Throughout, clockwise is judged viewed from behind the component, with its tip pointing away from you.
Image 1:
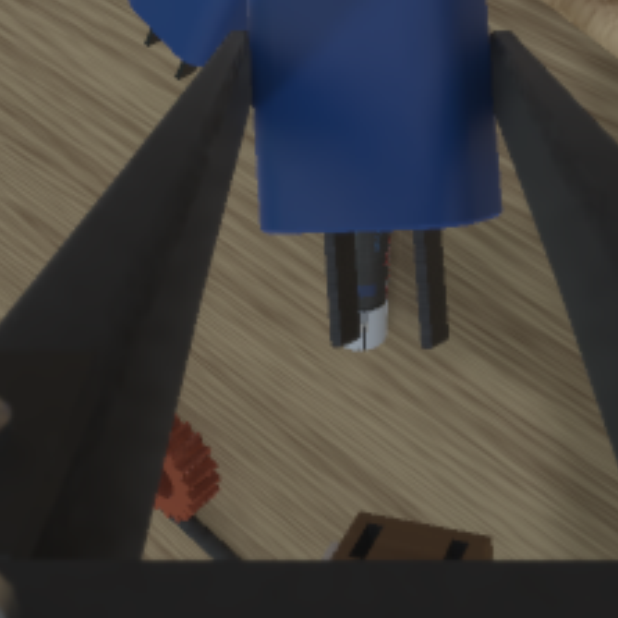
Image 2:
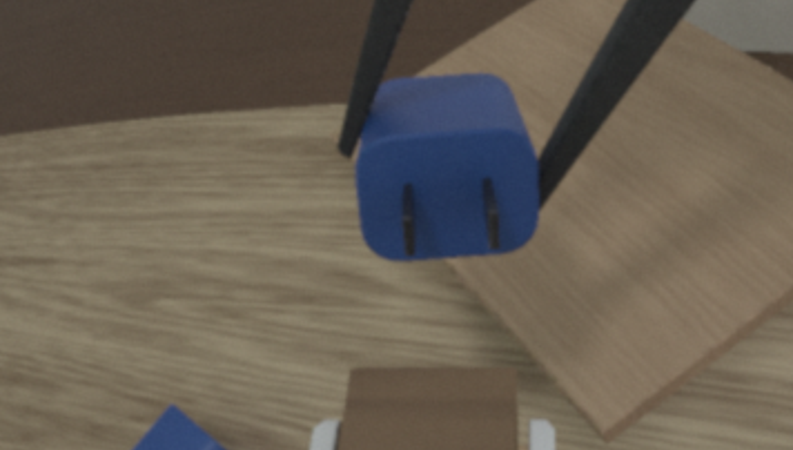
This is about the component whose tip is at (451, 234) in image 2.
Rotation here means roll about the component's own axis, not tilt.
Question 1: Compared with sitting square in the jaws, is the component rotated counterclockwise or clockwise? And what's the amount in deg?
25.2° clockwise
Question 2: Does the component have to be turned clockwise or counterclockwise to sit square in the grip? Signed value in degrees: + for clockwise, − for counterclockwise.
-25.2
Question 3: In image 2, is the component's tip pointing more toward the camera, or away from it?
Toward
